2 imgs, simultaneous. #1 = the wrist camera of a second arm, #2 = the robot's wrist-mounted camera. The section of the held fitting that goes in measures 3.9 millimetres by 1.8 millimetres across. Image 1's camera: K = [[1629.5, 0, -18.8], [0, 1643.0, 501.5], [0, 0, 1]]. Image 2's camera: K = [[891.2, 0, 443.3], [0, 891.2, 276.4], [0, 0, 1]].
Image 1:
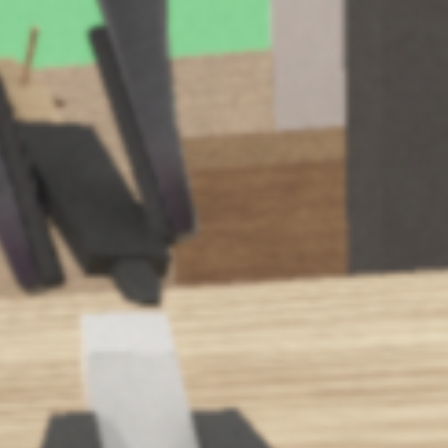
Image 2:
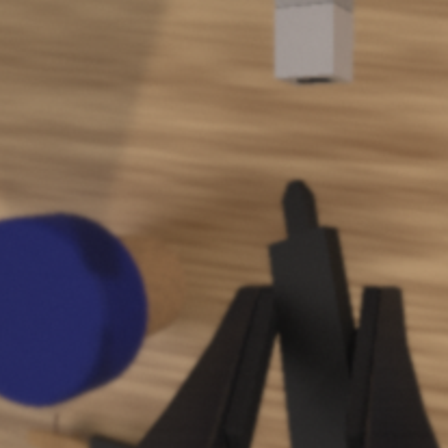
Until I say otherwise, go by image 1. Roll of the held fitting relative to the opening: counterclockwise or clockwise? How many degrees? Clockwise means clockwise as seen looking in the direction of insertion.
counterclockwise, 11°
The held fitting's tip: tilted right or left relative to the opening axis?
right
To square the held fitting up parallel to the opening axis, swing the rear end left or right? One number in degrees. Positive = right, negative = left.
12
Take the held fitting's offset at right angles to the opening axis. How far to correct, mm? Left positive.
3.0 mm
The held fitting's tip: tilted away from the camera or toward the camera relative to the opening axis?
away
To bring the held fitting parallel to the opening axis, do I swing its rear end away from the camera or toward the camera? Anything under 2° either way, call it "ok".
away
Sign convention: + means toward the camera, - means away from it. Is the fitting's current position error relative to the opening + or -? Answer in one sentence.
The error is -.
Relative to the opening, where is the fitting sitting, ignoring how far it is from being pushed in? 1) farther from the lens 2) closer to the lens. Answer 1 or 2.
1
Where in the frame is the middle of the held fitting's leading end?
(151, 303)
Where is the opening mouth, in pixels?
(123, 339)
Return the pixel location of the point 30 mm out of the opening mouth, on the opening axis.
(99, 205)
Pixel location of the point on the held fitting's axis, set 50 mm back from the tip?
(5, 68)
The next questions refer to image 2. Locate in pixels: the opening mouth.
(314, 80)
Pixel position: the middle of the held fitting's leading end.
(294, 181)
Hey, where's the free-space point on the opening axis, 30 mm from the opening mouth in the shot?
(313, 359)
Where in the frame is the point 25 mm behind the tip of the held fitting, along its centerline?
(327, 405)
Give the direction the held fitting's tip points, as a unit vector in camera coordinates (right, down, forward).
[-0.17, -0.97, 0.19]
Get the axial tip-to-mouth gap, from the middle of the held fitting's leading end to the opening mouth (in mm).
10.6 mm
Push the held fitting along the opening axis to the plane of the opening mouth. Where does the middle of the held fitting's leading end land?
(294, 85)
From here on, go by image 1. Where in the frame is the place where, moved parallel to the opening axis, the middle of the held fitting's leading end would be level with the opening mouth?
(164, 357)
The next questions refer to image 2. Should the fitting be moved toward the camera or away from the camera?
toward the camera
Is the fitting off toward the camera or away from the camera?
away from the camera
